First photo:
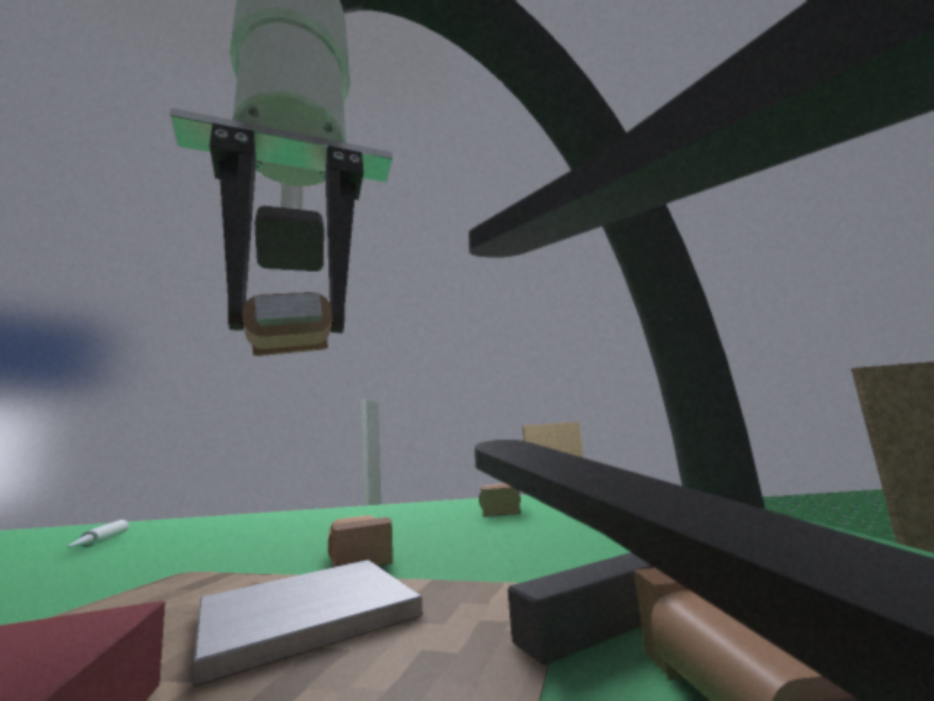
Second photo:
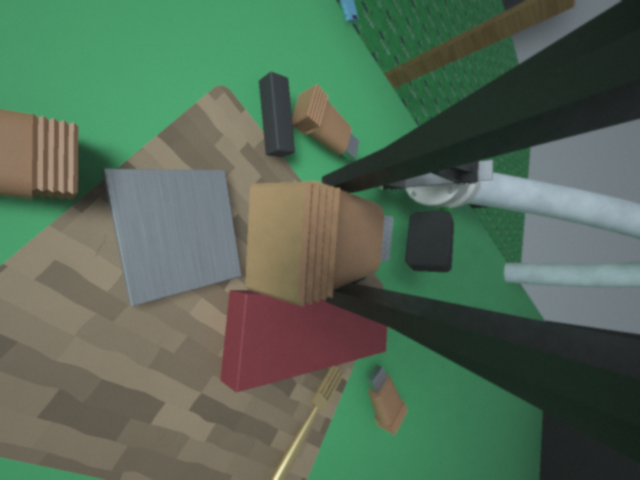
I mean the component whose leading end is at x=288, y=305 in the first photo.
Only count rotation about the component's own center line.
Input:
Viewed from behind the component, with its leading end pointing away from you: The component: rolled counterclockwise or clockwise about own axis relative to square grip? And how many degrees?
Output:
Clockwise, 7°
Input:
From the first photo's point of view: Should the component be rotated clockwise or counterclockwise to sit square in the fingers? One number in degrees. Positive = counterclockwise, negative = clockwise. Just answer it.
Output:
-7
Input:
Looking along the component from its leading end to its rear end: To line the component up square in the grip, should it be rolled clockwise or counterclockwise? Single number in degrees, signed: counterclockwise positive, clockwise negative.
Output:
-7
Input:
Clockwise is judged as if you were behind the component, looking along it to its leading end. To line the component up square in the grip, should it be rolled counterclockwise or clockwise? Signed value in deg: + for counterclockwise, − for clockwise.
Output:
+7
